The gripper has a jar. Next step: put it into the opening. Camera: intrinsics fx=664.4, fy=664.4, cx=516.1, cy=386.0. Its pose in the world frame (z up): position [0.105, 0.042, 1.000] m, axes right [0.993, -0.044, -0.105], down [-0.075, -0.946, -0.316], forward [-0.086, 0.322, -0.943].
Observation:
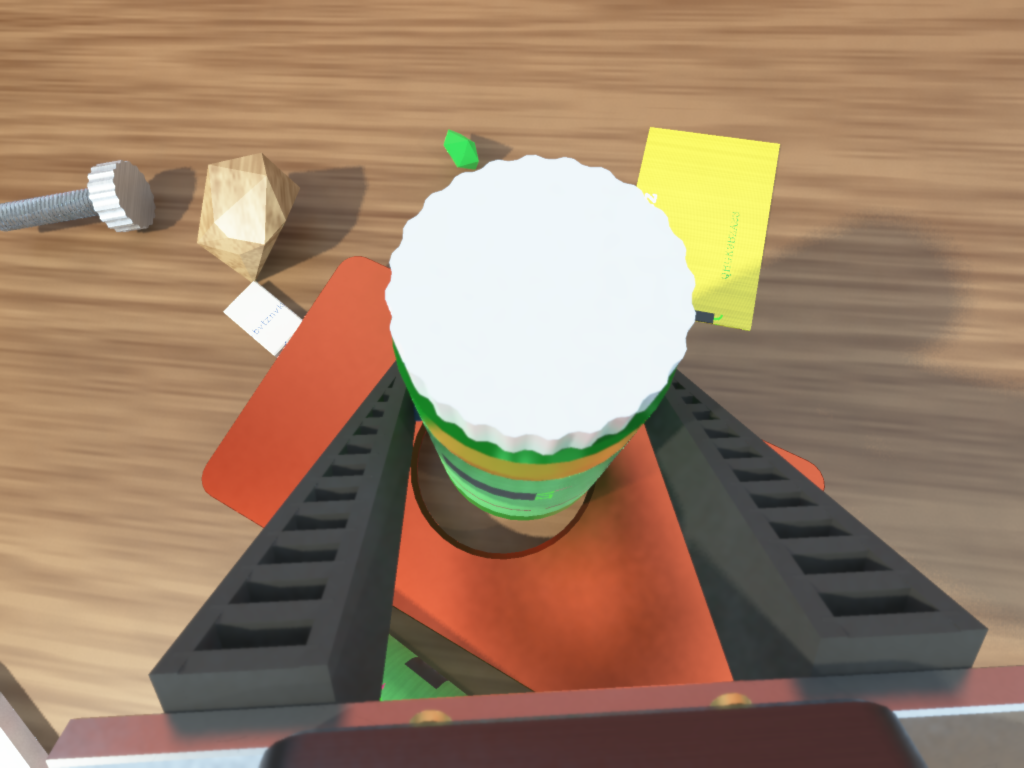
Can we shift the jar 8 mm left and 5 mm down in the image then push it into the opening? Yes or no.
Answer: No. Tilt the jar's upper end 7° left, pivoting on its lower end. Then make that move, and push it straight in.
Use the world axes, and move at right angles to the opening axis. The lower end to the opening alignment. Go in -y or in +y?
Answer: -y
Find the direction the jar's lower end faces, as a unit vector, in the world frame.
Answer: [-0.12, 0.03, -0.99]
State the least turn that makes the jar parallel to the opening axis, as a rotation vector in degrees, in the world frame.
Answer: [-2, -7, 0]
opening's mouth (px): [502, 462]
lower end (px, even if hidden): [522, 437]
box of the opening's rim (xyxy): [416, 378, 591, 552]
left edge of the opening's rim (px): [416, 464]
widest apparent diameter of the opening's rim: 178 px
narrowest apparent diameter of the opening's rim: 171 px
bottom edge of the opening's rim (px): [502, 552]
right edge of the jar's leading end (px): [598, 437]
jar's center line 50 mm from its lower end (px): [528, 394]
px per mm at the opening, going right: 2.9
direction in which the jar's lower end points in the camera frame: [-0.02, 0.29, 0.96]
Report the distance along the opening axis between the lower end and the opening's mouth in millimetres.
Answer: Unclear when looking along the axis: probably 2 to 25 mm. A side view would help.
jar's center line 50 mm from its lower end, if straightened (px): [503, 389]
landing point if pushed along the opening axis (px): [526, 446]
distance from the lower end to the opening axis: 10 mm
